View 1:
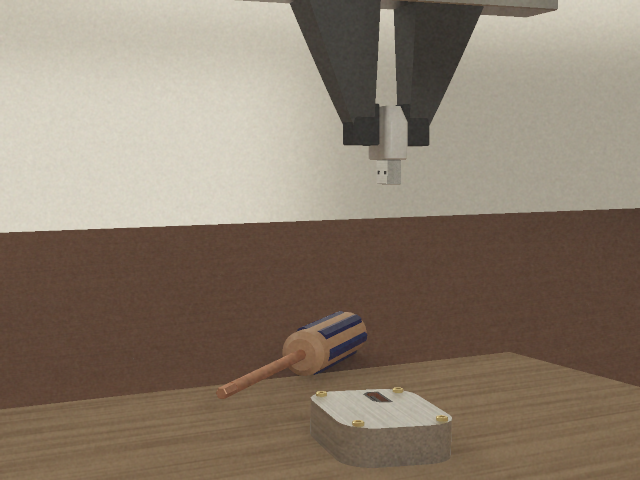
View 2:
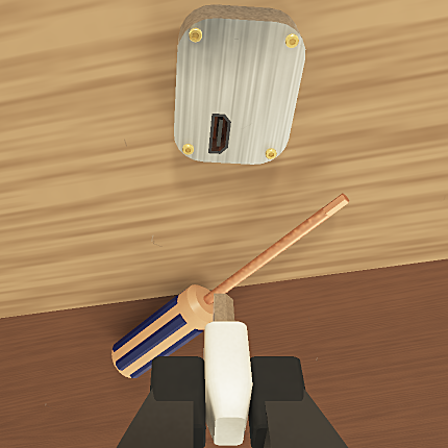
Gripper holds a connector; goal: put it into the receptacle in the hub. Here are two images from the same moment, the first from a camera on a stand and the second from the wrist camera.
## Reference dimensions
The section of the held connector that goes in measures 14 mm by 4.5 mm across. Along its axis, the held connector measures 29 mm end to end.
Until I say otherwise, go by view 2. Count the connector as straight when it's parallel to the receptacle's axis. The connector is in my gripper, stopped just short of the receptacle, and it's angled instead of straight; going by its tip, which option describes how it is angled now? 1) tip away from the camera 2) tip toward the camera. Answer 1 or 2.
2

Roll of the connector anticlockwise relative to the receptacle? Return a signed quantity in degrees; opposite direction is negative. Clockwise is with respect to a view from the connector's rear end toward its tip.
3.4

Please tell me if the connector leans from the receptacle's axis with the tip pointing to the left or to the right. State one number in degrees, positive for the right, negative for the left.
-0.2

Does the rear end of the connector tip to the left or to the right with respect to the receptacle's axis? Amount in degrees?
right, 0.2°

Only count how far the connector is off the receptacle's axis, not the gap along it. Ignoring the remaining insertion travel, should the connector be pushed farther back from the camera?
No.

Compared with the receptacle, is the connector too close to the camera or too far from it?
Too far
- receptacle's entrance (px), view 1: [376, 397]
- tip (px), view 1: [387, 184]
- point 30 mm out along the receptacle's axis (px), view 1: [378, 317]
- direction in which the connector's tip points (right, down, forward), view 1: [0.00, 1.00, 0.07]
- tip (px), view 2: [222, 311]
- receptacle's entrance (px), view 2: [219, 134]
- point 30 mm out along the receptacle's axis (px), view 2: [223, 183]
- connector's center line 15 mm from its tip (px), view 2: [225, 368]
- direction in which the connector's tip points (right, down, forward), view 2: [0.00, -0.64, 0.77]
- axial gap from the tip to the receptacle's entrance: 80 mm
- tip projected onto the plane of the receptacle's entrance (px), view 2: [213, 137]
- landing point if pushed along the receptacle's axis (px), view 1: [381, 396]

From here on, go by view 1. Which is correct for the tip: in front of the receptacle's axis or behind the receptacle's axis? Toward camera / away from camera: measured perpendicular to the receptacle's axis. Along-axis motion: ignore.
behind

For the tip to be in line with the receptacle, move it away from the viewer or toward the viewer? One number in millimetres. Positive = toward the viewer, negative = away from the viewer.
2
